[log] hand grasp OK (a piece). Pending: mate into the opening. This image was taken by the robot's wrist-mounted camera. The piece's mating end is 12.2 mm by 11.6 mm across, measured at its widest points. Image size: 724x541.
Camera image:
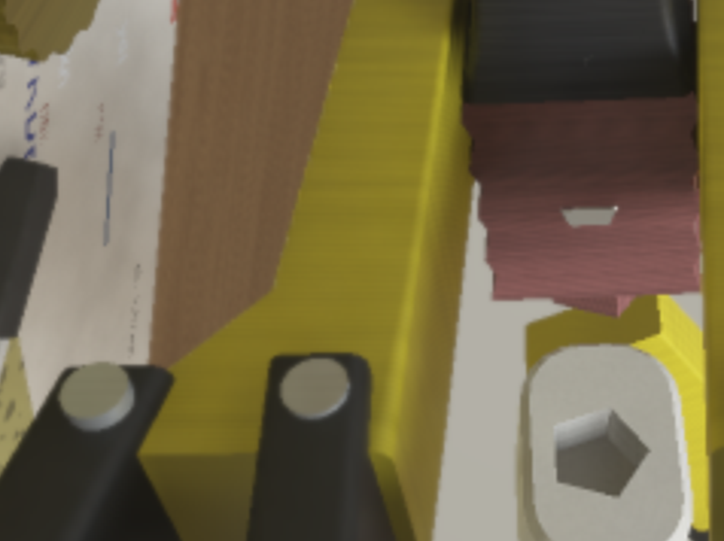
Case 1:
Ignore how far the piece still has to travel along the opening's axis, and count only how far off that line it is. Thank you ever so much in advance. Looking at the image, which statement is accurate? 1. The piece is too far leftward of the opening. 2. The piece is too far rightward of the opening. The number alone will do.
1
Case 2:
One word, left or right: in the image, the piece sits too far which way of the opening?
left
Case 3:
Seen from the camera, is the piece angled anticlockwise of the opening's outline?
No
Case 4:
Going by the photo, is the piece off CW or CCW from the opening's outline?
It's off 4° CW.
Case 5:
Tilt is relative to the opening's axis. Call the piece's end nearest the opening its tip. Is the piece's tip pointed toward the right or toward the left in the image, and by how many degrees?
Toward the right, 8°
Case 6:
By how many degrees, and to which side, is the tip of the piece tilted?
8° to the right
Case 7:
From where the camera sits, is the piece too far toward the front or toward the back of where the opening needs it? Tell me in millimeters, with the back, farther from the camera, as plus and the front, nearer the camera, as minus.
+5.1 mm
